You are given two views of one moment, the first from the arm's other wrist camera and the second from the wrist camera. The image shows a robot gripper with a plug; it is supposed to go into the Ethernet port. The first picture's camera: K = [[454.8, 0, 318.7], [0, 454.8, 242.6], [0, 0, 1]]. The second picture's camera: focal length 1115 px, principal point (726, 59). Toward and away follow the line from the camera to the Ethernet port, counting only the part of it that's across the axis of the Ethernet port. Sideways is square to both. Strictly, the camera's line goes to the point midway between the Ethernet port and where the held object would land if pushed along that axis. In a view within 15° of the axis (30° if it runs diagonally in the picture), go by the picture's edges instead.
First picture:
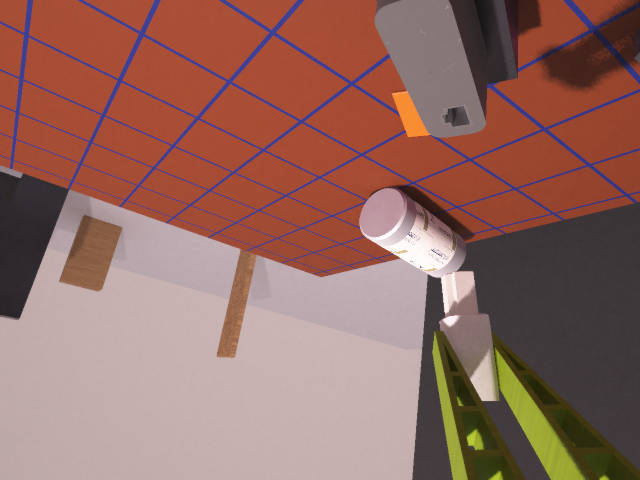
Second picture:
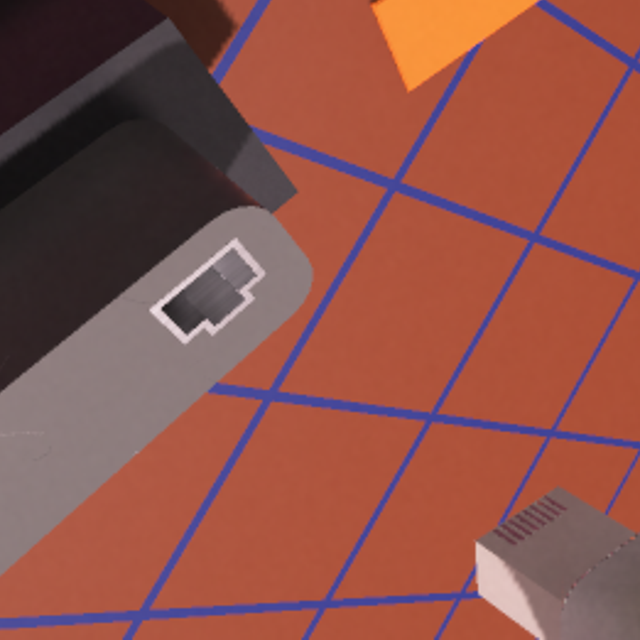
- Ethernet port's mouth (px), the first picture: (458, 116)
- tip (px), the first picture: (458, 275)
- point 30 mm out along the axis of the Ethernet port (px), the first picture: (454, 182)
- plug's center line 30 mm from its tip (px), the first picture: (468, 362)
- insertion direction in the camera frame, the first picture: [0.15, -0.93, 0.34]
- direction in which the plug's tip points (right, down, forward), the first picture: [-0.02, -0.95, 0.32]
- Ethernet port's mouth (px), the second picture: (209, 291)
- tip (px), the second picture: (517, 537)
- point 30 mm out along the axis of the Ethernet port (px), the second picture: (323, 402)
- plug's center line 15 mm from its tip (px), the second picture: (616, 603)
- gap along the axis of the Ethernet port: 65.6 mm
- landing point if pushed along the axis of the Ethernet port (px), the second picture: (223, 262)
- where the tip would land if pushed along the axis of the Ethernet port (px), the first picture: (466, 121)
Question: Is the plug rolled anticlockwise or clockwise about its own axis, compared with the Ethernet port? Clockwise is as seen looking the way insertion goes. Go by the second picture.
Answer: clockwise
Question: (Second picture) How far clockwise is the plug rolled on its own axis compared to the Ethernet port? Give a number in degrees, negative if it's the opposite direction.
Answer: +30
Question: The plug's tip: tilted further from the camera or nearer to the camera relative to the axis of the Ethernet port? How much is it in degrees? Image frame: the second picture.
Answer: further, 8°
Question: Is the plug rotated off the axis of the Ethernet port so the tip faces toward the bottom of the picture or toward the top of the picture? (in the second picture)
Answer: down
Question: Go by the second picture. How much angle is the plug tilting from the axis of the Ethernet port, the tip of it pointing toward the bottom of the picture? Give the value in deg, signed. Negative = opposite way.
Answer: +7
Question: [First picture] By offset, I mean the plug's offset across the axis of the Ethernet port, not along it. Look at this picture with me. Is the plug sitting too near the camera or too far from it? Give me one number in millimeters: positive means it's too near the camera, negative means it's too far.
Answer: -3.1 mm
